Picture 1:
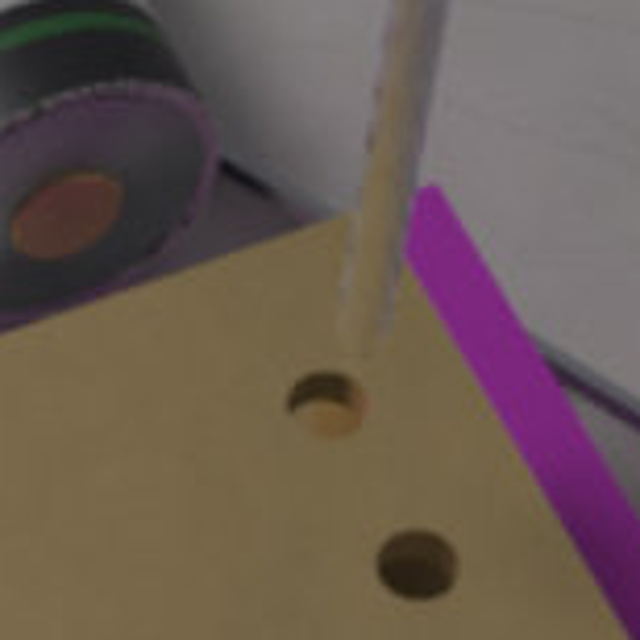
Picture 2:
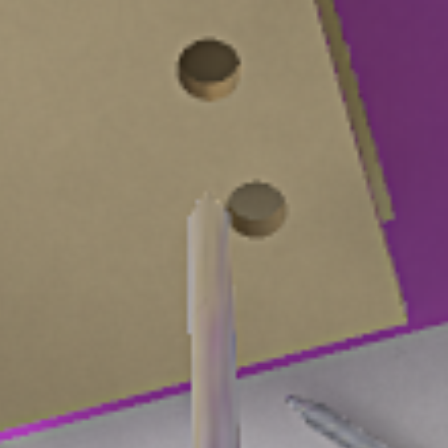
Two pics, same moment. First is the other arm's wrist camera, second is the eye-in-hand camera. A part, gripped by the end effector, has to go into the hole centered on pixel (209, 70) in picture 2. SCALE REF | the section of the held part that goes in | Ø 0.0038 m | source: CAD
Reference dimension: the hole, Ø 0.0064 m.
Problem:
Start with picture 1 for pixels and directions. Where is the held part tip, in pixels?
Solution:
[355, 373]

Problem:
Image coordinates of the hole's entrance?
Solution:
[328, 405]

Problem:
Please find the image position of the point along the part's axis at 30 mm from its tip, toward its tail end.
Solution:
[402, 99]

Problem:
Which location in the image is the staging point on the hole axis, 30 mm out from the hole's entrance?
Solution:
[363, 158]

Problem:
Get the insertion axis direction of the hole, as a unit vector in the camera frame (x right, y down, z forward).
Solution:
[0.00, 0.44, 0.90]

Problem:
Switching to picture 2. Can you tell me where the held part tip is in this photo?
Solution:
[209, 192]

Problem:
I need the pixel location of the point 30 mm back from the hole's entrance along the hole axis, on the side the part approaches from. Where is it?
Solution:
[207, 219]

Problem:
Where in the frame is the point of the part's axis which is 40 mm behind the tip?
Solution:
[215, 423]

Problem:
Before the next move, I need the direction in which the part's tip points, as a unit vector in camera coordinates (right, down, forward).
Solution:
[-0.03, -0.65, 0.76]

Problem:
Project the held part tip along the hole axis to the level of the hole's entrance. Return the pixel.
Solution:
[209, 130]

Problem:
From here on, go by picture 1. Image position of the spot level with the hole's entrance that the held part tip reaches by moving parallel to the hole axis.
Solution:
[339, 473]

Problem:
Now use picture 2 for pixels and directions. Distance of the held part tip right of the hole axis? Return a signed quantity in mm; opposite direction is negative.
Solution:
0.1

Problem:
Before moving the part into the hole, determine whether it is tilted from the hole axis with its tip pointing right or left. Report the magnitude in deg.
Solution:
left, 1°

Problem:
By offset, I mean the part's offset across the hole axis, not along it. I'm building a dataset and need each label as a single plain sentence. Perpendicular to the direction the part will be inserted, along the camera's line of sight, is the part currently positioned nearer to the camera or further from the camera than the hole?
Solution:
It is positioned further from the camera.

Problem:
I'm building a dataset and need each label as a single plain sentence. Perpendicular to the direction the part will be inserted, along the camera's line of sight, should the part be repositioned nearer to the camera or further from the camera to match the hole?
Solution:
It should be repositioned nearer to the camera.

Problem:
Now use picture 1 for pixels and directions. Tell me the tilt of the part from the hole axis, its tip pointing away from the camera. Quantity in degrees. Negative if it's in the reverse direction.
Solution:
-1

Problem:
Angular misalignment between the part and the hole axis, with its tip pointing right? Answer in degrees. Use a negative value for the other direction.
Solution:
-1
